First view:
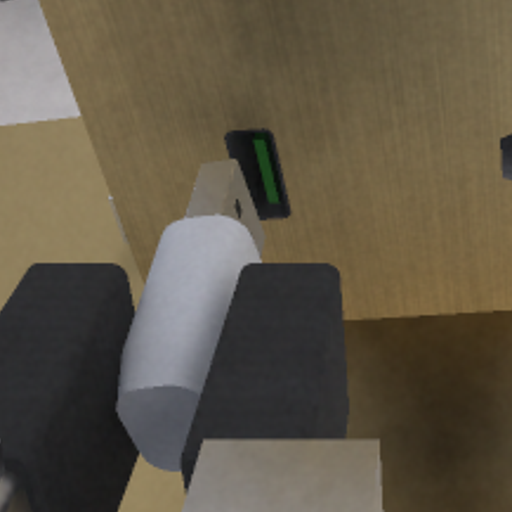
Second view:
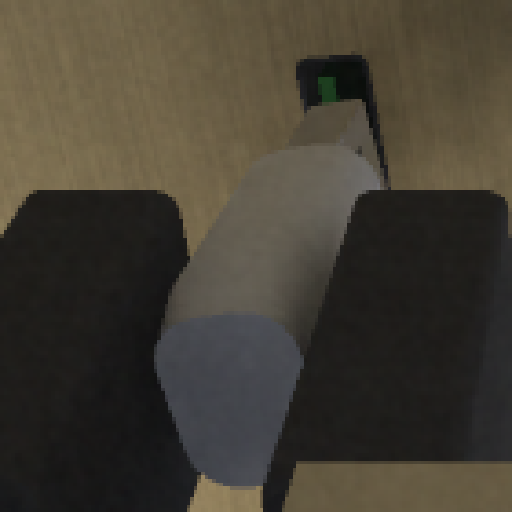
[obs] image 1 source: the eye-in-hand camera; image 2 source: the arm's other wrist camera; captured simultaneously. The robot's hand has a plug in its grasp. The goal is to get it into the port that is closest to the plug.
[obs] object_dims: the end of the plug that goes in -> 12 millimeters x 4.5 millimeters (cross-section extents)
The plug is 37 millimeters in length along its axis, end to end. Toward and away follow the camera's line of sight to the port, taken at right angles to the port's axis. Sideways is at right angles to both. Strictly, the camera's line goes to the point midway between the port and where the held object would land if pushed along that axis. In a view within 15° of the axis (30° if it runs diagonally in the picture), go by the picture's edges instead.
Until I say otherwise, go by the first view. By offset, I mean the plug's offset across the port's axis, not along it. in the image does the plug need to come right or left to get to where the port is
right

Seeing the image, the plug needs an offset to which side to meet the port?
The right

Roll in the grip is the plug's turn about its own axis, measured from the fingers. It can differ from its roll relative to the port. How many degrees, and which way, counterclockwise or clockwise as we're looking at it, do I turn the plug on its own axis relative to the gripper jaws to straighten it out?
10 degrees clockwise

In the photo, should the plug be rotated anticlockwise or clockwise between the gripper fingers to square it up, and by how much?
It should be rotated 10° clockwise between the fingers.

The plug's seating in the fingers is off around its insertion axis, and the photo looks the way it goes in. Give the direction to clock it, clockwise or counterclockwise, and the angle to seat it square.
clockwise, 10°

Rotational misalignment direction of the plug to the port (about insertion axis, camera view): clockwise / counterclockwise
counterclockwise

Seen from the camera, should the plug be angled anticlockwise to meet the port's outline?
No

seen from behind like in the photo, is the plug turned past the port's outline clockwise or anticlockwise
anticlockwise
